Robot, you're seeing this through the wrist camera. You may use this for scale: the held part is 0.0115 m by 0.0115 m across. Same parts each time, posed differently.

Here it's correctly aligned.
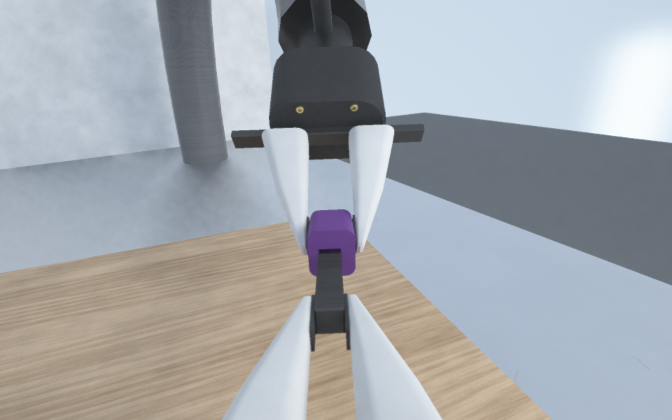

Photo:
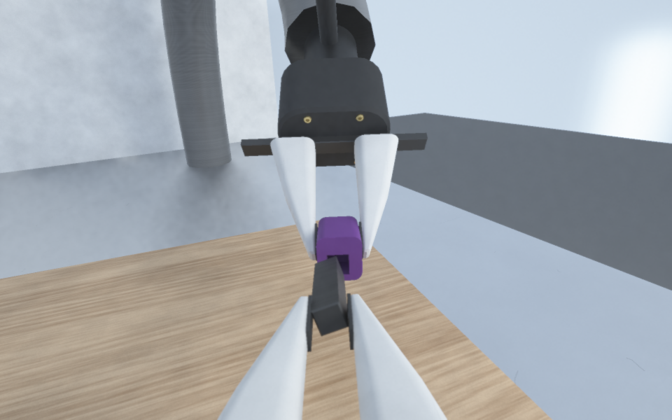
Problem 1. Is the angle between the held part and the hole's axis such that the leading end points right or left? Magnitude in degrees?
0°
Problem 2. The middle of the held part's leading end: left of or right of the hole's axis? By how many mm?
left, 4.5 mm
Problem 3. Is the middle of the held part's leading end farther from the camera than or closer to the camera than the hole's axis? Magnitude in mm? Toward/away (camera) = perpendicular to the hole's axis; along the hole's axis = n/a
closer, 3.1 mm
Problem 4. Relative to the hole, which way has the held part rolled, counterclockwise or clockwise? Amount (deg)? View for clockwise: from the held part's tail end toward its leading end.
counterclockwise, 18°
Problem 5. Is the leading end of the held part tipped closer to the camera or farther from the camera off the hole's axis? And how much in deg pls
farther, 5°
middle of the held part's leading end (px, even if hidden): (329, 269)
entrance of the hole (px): (338, 264)
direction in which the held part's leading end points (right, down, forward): [-0.03, -0.24, 0.97]
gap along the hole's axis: 10.3 mm

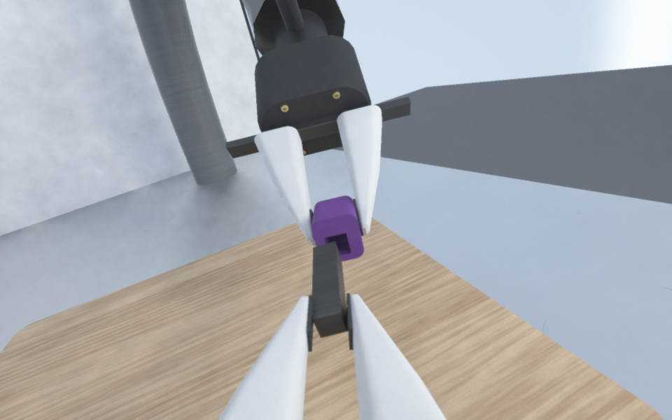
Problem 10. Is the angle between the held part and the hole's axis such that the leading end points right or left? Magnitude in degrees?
left, 1°
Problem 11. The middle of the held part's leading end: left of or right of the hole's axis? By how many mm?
left, 5.3 mm
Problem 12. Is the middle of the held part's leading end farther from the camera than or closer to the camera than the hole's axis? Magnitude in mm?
closer, 1.1 mm
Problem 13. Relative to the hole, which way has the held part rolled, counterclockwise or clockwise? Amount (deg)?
counterclockwise, 3°
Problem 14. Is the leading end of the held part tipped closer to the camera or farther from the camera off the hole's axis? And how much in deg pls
closer, 8°
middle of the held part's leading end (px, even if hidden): (327, 252)
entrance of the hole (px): (337, 245)
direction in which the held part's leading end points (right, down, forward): [-0.06, -0.47, 0.88]
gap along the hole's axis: 10.7 mm

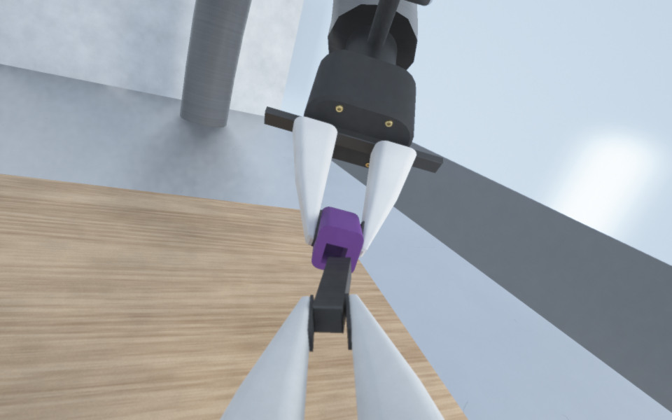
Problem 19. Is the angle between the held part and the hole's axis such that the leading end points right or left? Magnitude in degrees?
right, 7°
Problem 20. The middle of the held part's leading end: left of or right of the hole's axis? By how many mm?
right, 2.8 mm
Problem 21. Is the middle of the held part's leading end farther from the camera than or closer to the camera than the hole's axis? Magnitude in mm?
farther, 0.7 mm
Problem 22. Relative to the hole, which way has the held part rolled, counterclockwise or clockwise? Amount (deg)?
counterclockwise, 18°
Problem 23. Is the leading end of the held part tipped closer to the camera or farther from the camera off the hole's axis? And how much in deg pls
farther, 4°
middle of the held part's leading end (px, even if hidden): (339, 267)
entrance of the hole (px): (334, 255)
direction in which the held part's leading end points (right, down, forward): [0.09, -0.27, 0.96]
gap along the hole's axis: 11.9 mm
